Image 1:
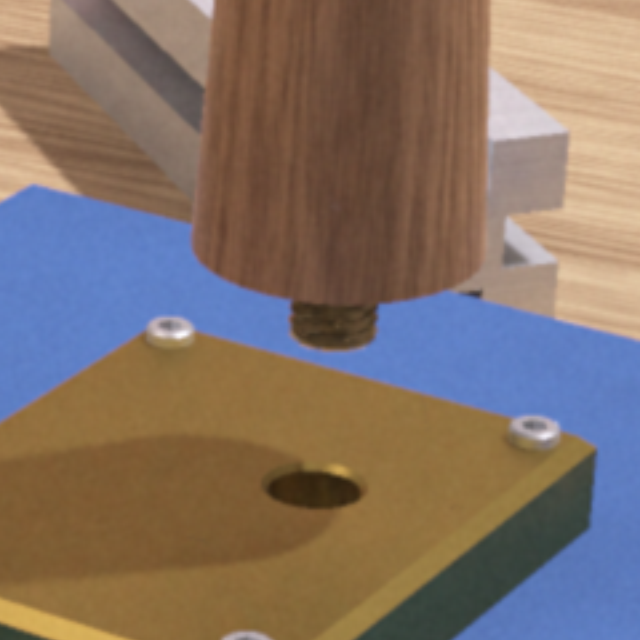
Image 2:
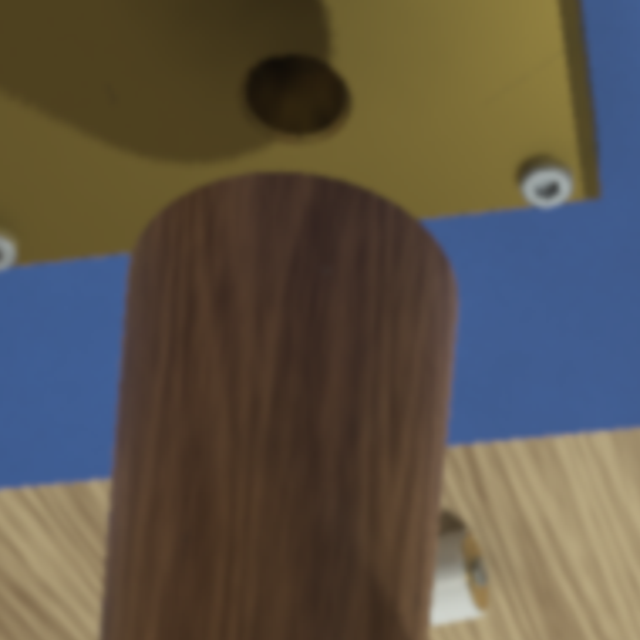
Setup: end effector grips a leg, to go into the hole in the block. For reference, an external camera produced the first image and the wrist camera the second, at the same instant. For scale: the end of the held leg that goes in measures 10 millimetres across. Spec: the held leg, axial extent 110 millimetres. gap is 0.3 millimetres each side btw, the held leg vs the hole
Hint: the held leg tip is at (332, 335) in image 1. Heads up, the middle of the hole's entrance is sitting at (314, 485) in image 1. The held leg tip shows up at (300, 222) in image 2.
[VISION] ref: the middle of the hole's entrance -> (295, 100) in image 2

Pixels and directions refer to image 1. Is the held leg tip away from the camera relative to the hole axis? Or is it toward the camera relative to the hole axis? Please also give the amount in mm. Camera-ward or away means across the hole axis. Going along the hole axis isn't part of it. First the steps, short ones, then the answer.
Image 1: tip at (332, 335), hole at (314, 485)
Image 2: tip at (300, 222), hole at (295, 100)
Let g be the gap along the axis, d the offset away from image 1's camera, and s the offset to the right in image 1
s ≈ 1.0 mm
In image 1 it looks 16.7 mm out along the axis: 0.9 g + 0.44 d = 16.7
In image 2 it looks 11.4 mm out along the axis: 0.64 g - 0.55 d + 0.53 s = 11.4
Solving: g = 18.0 mm, d = 1.2 mm
Final answer: away, 1.2 mm
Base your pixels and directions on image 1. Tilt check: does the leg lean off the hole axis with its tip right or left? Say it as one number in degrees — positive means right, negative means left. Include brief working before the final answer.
Tip at (332, 335)
30 mm back along its center line: (347, 79)
If it were straight, that would be at (347, 79)
The difference has a component of 0.0 px right
At about 9.43 px/mm, that's 0.0 / 9.43 = 0.0 mm
Its back end leans asin(0.0 / 30) = 0° that way
Final answer: 0
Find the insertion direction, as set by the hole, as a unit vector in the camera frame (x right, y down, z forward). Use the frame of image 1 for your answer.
[0.01, 0.88, 0.47]
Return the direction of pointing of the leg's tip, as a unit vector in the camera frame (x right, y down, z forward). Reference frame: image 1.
[0.01, 0.88, 0.47]
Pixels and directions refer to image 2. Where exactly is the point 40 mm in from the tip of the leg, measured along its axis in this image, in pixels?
(273, 541)
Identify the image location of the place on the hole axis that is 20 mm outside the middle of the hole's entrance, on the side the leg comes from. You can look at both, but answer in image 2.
(283, 235)
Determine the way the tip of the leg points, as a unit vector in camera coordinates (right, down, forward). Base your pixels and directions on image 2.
[0.02, -0.85, 0.53]
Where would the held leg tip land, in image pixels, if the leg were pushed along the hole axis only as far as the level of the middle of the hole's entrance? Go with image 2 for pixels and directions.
(310, 101)
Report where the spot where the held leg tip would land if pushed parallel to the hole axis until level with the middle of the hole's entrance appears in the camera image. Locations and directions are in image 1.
(324, 481)
